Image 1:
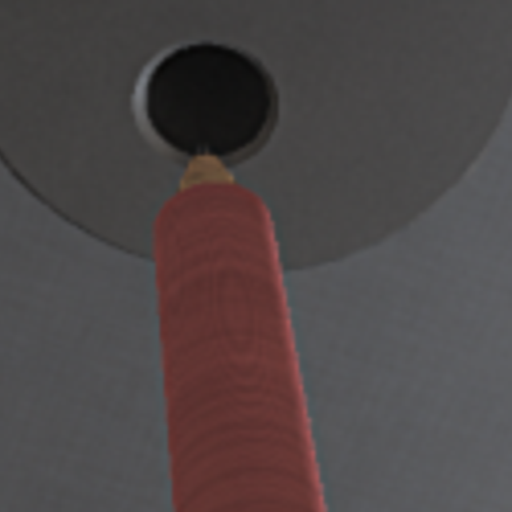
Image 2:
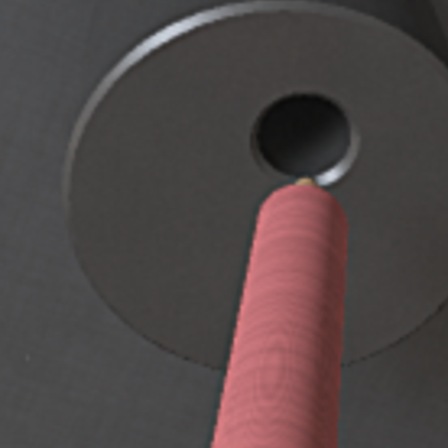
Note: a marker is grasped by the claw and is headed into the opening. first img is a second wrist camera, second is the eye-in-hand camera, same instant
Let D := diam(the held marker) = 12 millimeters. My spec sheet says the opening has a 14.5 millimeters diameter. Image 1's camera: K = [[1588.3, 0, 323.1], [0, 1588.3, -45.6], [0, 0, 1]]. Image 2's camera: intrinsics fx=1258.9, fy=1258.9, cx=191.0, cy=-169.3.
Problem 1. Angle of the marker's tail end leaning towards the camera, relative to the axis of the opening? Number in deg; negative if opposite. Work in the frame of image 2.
9
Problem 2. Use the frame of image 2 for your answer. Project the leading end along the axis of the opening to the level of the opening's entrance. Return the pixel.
(302, 139)
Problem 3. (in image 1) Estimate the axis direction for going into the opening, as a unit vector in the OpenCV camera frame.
[0.00, -0.34, 0.94]
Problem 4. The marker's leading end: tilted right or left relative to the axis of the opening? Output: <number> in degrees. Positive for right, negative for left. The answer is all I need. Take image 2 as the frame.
7
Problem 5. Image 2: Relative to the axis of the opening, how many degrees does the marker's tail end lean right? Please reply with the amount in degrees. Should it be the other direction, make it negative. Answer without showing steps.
-7
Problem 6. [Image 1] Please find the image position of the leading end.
(202, 149)
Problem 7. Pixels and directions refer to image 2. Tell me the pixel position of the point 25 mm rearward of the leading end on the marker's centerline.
(298, 265)
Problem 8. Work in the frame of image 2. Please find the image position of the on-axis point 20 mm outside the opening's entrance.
(316, 217)
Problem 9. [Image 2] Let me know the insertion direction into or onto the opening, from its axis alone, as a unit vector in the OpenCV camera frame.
[0.00, -0.29, 0.96]
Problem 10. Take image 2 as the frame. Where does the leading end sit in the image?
(308, 178)
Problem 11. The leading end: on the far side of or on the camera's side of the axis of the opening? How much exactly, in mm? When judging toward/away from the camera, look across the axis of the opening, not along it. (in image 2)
0 mm
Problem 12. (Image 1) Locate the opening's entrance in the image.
(206, 105)
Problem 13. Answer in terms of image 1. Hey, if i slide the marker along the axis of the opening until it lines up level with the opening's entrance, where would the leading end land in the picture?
(208, 107)
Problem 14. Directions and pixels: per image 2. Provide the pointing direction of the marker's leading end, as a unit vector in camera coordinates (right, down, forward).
[0.15, -0.17, 0.98]
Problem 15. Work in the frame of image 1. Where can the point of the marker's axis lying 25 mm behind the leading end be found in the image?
(221, 297)
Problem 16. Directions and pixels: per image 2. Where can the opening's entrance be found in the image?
(304, 140)
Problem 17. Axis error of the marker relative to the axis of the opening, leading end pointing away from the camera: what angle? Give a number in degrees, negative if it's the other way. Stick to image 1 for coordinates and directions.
-6
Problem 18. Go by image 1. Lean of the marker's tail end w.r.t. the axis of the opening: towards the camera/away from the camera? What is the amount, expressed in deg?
Away, 6 deg
